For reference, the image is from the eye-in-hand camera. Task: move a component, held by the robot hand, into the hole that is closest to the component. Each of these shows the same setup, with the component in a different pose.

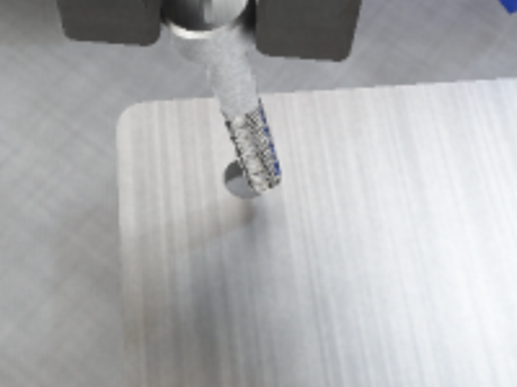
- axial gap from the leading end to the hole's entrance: 5.8 mm

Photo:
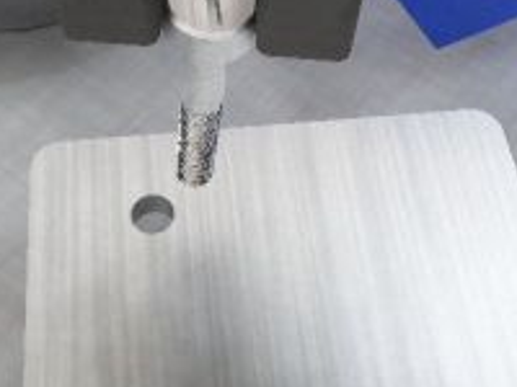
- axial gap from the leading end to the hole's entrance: 13.1 mm

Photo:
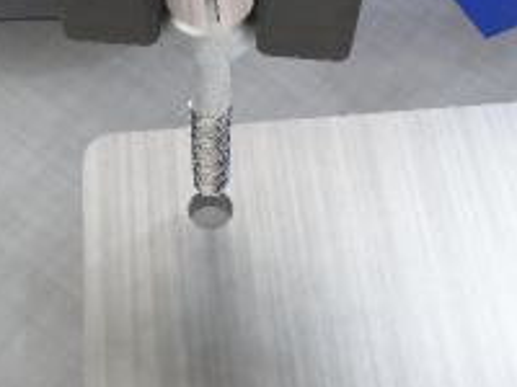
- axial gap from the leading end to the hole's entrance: 8.4 mm

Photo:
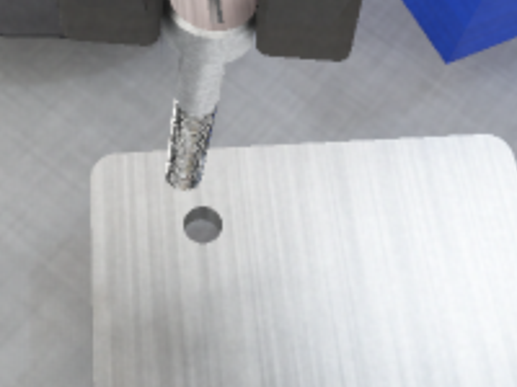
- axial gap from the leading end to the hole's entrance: 26.0 mm

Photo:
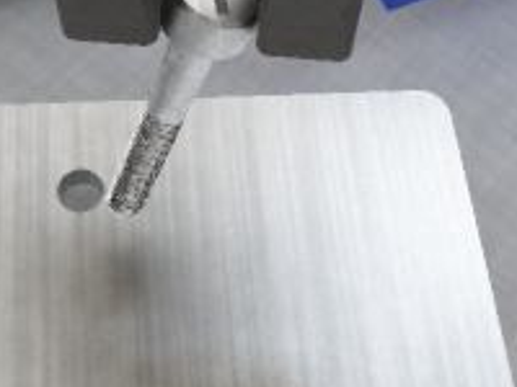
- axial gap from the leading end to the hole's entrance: 9.3 mm

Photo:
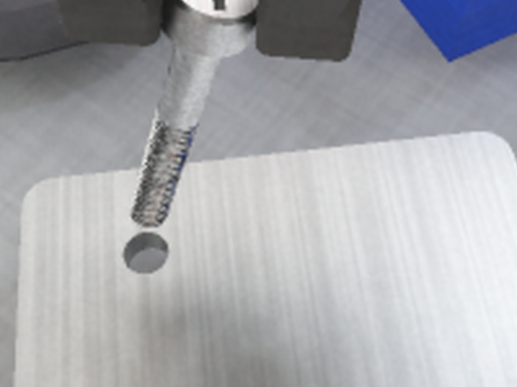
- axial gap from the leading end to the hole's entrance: 14.3 mm

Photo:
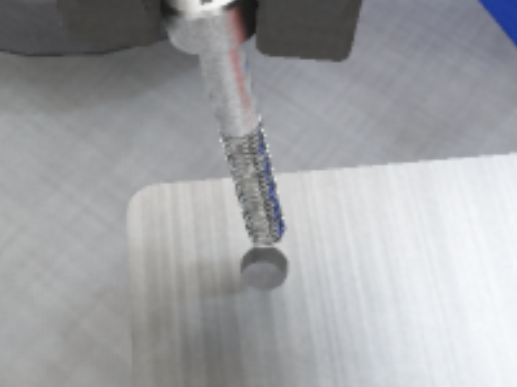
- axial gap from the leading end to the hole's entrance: 7.5 mm

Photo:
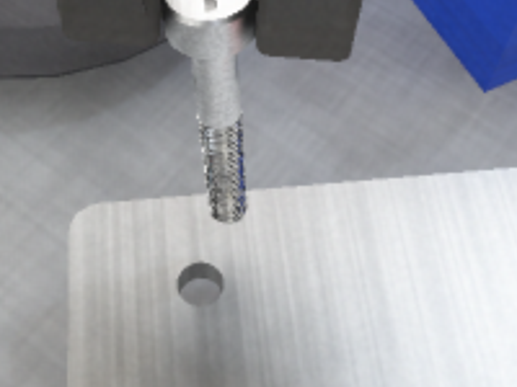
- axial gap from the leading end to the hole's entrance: 11.3 mm
